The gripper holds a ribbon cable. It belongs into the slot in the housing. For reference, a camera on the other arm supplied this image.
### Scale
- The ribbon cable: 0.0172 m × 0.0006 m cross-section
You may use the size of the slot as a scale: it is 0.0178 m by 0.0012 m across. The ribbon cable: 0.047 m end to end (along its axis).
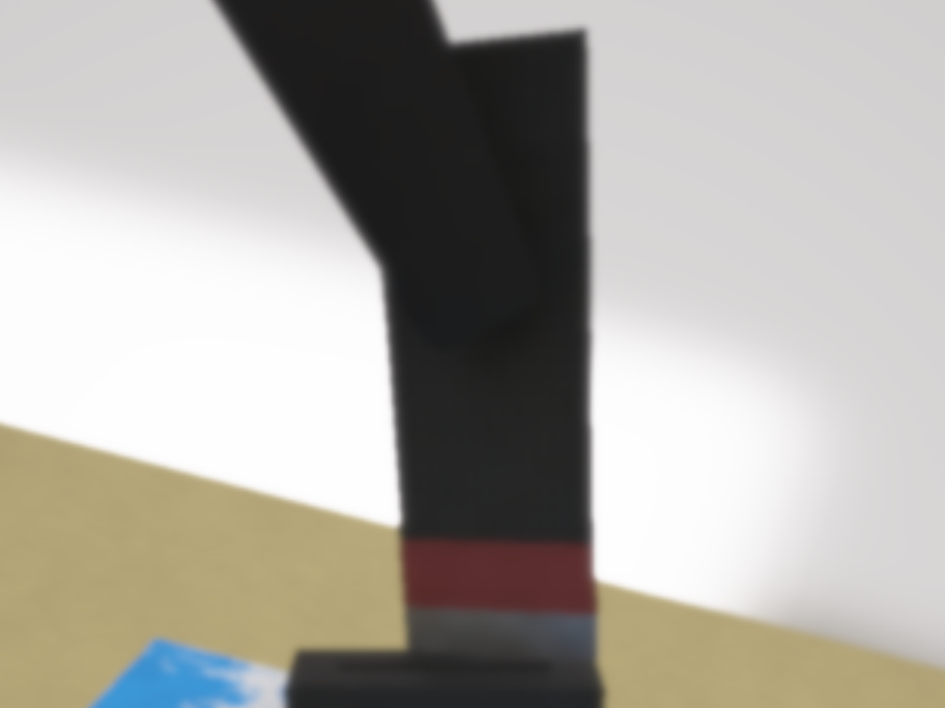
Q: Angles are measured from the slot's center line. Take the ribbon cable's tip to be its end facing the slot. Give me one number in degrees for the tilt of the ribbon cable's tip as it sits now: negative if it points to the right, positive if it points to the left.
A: -3°

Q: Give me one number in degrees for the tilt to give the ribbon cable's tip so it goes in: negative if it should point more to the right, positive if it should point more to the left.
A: +3°

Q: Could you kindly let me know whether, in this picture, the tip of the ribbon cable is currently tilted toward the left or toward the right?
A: The tip is tilted toward the right.

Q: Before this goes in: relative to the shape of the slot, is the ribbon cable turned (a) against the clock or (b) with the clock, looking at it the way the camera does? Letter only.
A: b

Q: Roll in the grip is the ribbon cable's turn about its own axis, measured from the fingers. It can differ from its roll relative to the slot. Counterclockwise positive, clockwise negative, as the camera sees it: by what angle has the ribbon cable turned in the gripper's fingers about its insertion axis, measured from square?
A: -19°

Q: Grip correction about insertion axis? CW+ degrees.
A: -19°

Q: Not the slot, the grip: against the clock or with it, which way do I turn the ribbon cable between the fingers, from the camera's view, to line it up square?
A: against

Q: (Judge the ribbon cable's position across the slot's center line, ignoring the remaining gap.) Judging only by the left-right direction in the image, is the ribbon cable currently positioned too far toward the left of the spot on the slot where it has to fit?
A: No

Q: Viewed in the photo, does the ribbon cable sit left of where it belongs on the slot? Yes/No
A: No
